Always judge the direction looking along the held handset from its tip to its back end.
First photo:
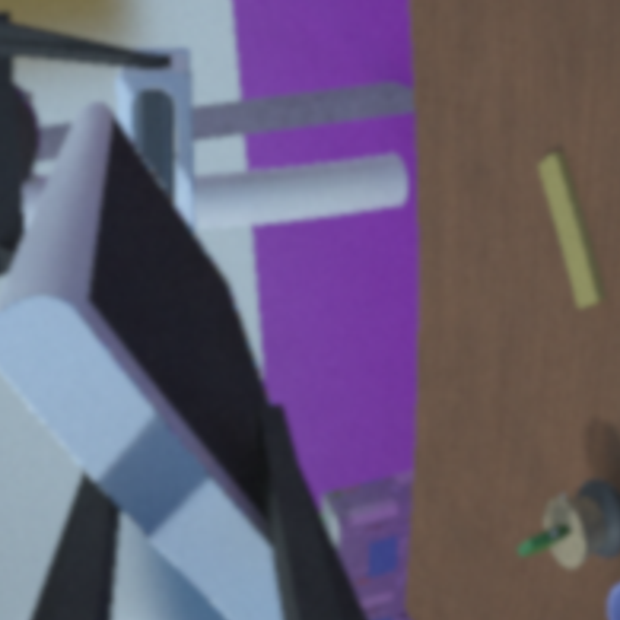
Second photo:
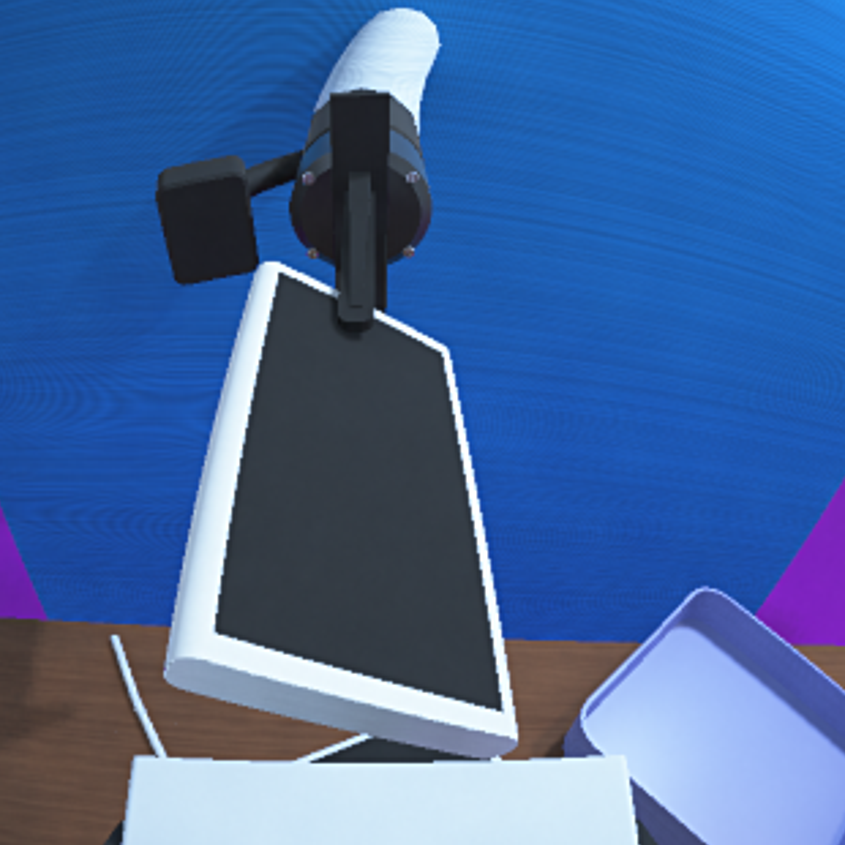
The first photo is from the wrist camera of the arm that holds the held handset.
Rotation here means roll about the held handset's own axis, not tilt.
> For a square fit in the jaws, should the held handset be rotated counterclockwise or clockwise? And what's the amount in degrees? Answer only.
Counterclockwise, 31.5°
